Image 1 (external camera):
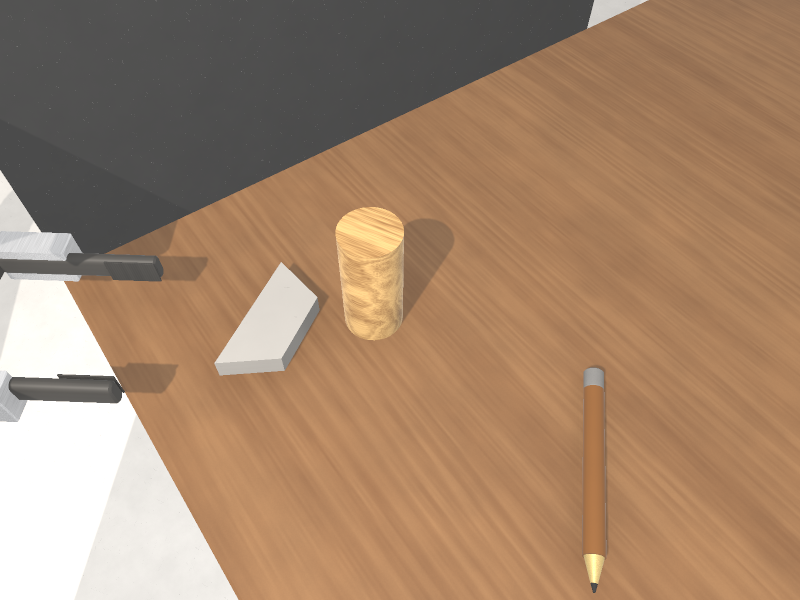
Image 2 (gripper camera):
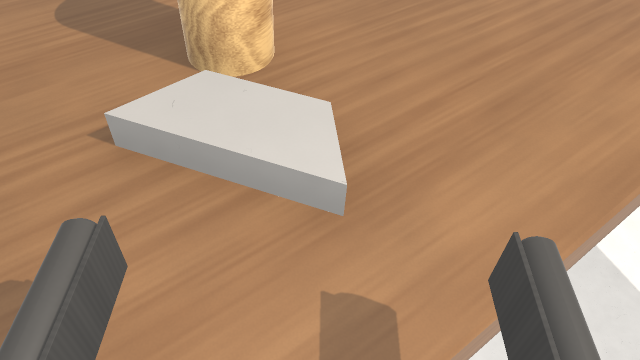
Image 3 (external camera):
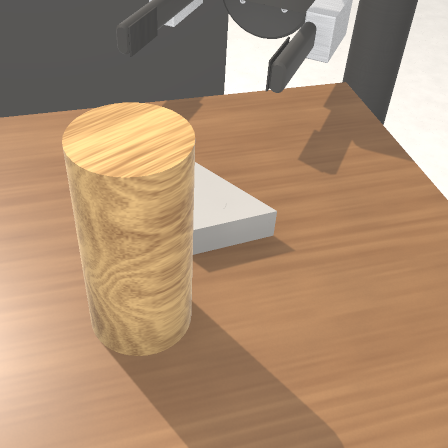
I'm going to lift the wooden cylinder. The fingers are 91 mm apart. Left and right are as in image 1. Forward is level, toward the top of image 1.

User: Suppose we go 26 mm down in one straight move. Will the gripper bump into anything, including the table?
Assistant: Yes
